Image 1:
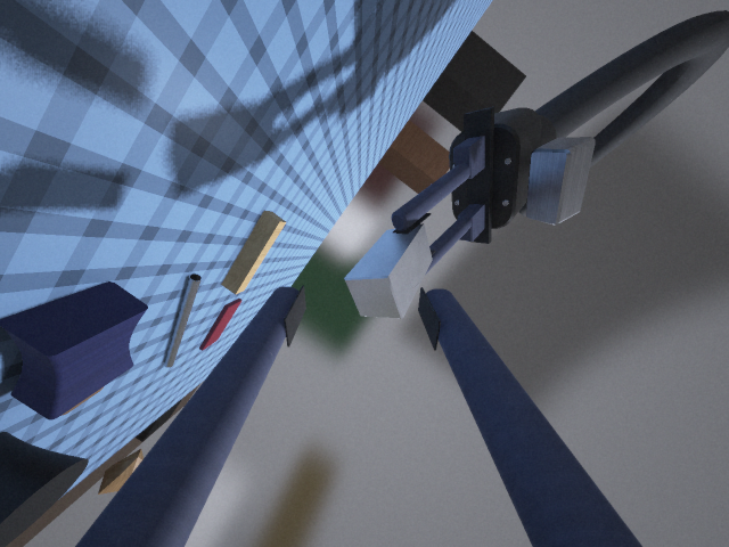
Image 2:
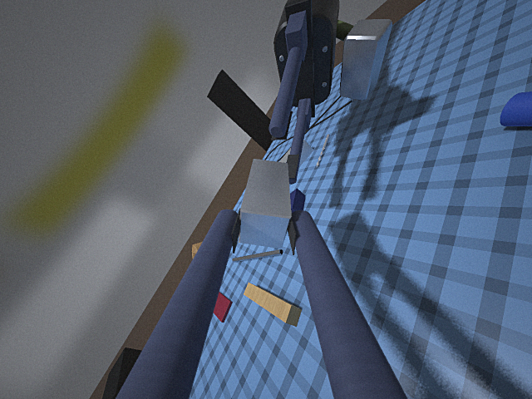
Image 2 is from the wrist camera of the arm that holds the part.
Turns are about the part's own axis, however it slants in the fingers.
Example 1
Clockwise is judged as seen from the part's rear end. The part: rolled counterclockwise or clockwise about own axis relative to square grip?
Clockwise

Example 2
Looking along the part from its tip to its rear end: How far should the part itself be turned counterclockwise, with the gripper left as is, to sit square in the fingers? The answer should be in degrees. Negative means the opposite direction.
-6

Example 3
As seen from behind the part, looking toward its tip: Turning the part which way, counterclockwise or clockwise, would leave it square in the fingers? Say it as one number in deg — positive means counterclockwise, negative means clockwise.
6

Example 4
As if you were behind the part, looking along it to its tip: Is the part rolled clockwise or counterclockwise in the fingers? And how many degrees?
Clockwise, 6 deg
